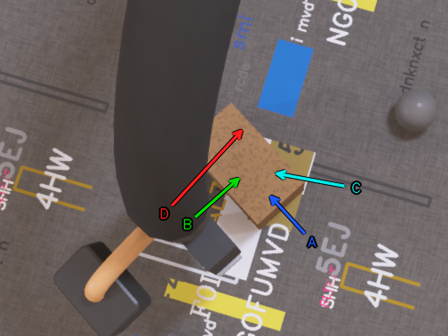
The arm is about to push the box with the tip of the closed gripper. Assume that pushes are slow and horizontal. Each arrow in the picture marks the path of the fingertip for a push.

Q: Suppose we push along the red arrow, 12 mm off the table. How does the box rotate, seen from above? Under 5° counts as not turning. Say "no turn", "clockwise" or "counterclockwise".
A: clockwise
